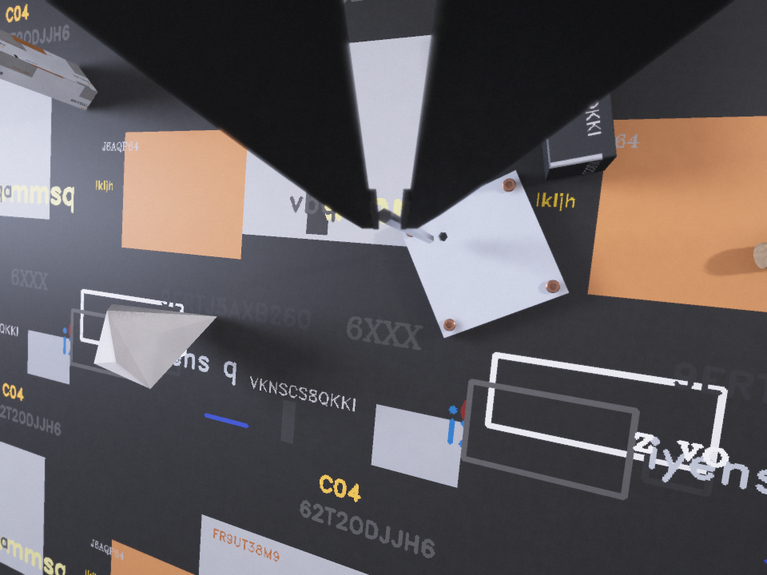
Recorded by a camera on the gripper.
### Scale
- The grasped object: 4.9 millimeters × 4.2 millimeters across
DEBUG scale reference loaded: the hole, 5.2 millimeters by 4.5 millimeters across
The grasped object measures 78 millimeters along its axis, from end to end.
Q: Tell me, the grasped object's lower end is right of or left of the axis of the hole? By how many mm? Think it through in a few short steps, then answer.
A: Tip at [429, 239], hole at [442, 236]
Gap along the axis ≈ 9.9 mm
Pushed straight in, it lands at [433, 240]
Its miss has a component of 9.0 px left
Scale that way ≈ 1.89 px/mm
Offset = 9.0 / 1.89 = 4.8 mm
=> Left, 4.8 mm

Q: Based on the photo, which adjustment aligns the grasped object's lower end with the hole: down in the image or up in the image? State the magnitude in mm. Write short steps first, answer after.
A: Tip at [429, 239], hole at [442, 236]
Gap along the axis ≈ 9.9 mm
Pushed straight in, it lands at [433, 240]
Its miss has a component of 3.6 px down in the image
Scale that way ≈ 1.92 px/mm
Offset = 3.6 / 1.92 = 1.9 mm
=> Up, 1.9 mm

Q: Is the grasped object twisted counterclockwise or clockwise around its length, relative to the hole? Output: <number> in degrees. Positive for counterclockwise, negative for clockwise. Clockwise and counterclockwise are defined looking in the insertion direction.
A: -21

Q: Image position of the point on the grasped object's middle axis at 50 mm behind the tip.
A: [406, 226]

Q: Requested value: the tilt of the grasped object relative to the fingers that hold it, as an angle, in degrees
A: 18°

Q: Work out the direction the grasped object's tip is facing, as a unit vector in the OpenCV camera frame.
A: [0.28, -0.03, 0.96]

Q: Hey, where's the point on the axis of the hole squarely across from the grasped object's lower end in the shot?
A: [439, 235]

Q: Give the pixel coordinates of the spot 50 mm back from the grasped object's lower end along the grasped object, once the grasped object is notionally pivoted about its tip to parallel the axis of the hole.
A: [401, 229]

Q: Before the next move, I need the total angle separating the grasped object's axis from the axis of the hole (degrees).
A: 2°
